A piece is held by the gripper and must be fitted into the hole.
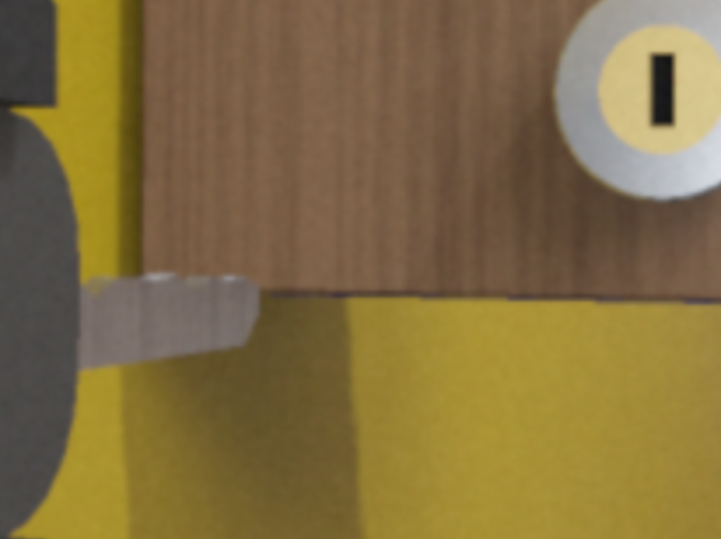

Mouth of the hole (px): (662, 89)
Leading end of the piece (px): (247, 299)
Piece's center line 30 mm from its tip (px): (68, 315)
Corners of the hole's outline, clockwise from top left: (649, 52), (676, 51), (675, 127), (649, 127)
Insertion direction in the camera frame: [0.25, -0.01, 0.97]
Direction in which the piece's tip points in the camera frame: [0.27, 0.01, 0.96]
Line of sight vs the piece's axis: 22 deg
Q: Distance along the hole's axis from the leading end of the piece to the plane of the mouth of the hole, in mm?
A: Unclear when looking along the axis: roughly 39 to 57 mm. A look from the side would settle it.
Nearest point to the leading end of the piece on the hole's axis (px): (593, 49)
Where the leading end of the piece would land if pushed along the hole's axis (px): (395, 279)
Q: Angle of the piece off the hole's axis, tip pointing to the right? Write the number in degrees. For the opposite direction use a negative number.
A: 1
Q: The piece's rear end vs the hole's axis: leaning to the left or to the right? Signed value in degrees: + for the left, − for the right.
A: 1
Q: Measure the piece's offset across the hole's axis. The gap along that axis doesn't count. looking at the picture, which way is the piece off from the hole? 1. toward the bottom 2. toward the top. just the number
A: 1
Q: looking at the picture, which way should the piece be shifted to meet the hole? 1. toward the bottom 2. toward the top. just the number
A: 2
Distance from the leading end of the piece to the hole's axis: 33.5 mm
